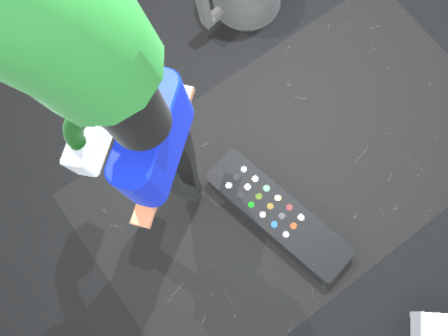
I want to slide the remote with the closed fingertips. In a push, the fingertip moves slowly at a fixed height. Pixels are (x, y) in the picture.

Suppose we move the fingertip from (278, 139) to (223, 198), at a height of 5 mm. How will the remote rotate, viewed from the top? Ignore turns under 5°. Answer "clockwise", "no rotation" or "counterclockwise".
counterclockwise
